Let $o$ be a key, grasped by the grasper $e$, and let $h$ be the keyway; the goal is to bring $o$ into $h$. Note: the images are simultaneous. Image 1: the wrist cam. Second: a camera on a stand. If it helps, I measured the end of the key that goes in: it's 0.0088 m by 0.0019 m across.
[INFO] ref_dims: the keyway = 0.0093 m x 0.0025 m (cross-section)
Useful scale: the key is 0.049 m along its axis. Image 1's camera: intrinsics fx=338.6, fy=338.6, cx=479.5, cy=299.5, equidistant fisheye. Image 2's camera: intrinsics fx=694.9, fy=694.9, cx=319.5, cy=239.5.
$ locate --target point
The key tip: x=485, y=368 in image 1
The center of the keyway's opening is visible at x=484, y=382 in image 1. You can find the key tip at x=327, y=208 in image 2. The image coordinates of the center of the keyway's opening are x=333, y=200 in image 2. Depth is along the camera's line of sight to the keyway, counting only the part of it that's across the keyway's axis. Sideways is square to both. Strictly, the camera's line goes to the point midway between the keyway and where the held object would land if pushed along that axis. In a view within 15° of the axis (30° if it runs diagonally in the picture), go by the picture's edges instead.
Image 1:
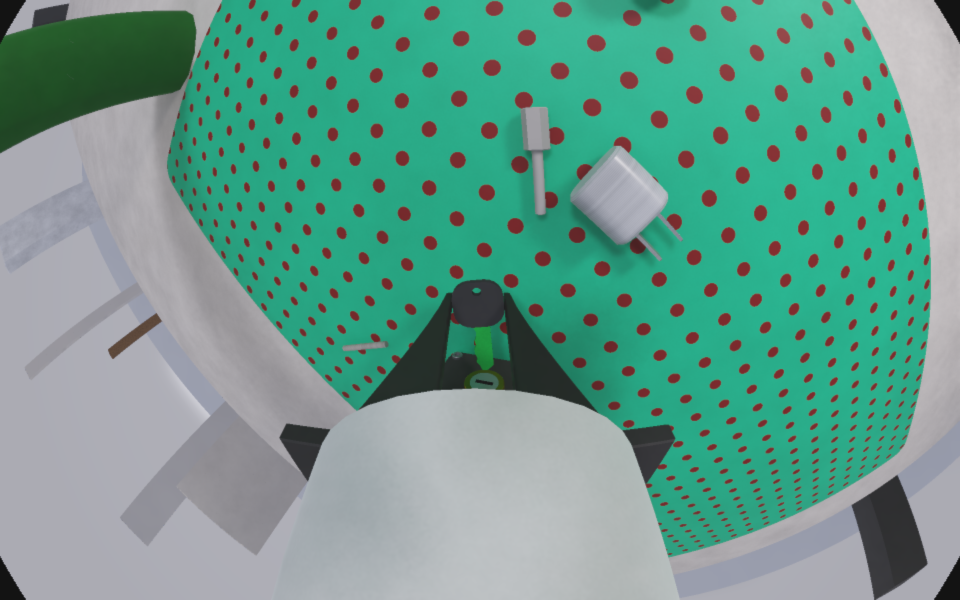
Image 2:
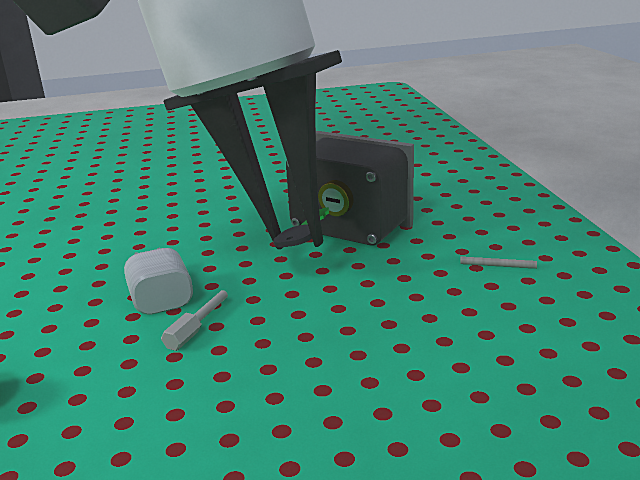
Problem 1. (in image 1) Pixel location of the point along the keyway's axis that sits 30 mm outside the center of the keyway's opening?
x=484, y=335
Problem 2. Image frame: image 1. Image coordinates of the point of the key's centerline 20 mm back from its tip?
x=481, y=336
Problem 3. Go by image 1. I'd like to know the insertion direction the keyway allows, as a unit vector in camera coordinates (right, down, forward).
[0.01, 0.87, 0.50]
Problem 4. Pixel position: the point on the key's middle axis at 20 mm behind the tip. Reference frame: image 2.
x=311, y=222
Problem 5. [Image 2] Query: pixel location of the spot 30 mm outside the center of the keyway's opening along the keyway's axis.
x=305, y=219
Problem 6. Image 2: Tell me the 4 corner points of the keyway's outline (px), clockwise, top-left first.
x=326, y=196, x=339, y=199, x=340, y=203, x=326, y=200
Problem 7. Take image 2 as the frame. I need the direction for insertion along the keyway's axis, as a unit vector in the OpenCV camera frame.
[0.52, -0.40, 0.76]
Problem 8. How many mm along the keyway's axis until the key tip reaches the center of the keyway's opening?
7.3 mm
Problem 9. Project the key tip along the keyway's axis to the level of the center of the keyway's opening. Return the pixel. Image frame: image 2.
x=333, y=204
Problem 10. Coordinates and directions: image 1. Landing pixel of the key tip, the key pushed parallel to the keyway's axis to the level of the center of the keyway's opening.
x=485, y=379
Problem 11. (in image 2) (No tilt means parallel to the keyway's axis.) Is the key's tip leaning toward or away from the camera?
It's leaning away from the camera.
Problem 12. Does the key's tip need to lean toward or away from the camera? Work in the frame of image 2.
It needs to lean toward the camera.
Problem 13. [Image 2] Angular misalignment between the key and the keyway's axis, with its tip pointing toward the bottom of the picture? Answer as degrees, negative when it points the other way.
-3
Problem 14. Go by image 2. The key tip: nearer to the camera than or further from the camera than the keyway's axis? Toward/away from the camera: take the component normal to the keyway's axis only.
Further
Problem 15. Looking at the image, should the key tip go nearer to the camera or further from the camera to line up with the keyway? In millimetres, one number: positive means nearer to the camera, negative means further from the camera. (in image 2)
+1.6
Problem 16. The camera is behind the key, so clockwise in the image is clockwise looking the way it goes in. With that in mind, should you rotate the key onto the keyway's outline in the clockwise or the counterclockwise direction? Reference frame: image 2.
Rotate it in the clockwise direction.
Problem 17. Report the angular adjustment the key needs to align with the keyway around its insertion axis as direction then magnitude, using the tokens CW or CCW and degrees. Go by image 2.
CW 16
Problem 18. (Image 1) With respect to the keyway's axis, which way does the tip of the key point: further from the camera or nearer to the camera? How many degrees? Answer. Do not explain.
1° nearer
